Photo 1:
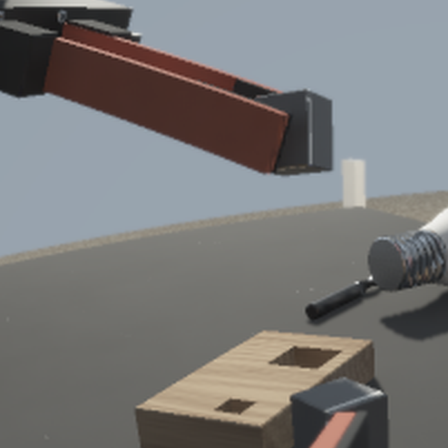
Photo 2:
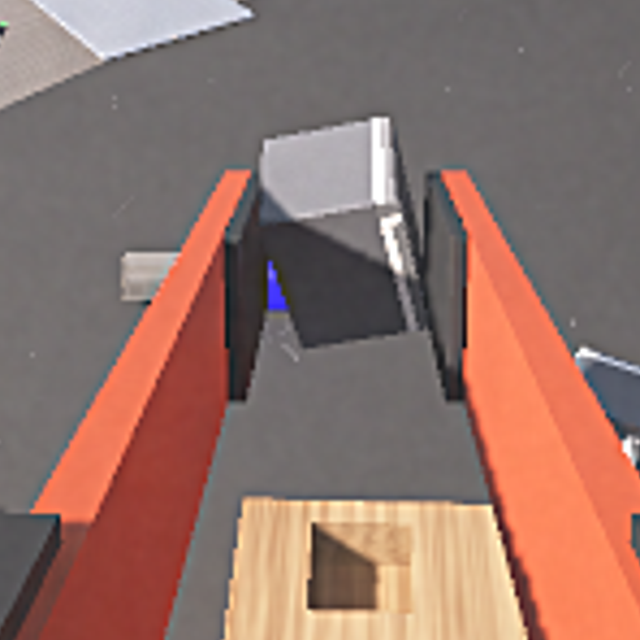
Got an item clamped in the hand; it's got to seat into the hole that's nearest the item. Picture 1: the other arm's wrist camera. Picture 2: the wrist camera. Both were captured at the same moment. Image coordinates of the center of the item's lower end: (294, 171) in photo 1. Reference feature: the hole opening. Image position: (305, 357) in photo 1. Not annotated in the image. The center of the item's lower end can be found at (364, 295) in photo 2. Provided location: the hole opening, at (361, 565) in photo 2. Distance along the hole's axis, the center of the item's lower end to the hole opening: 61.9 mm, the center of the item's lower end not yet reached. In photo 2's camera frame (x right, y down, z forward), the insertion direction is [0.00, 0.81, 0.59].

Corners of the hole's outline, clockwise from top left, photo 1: (266, 364), (293, 346), (342, 350), (317, 369)
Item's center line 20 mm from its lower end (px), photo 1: (293, 109)
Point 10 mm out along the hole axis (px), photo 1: (303, 328)
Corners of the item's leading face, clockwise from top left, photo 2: (308, 265), (419, 246), (426, 329), (306, 349)
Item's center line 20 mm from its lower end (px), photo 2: (332, 189)
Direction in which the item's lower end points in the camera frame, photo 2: [0.22, 0.73, 0.64]
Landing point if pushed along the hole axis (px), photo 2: (361, 565)
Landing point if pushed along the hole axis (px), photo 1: (305, 357)

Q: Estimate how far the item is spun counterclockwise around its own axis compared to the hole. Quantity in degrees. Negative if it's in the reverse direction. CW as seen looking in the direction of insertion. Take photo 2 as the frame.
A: 2

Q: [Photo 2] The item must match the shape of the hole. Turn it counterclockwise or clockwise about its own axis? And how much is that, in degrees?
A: Clockwise, 2°

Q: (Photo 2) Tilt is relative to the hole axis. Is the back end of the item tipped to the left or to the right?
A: left

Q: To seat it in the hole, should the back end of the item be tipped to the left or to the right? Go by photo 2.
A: right

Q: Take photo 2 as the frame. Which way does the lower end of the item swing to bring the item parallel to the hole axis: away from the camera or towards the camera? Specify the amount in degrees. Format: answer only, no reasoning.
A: Towards, 5°

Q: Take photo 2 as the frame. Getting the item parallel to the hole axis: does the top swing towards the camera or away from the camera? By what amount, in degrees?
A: Away, 5°

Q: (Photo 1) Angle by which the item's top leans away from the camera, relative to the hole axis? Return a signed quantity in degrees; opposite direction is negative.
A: 14

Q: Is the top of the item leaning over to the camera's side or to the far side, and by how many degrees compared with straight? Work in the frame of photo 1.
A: To the far side, 14 degrees.
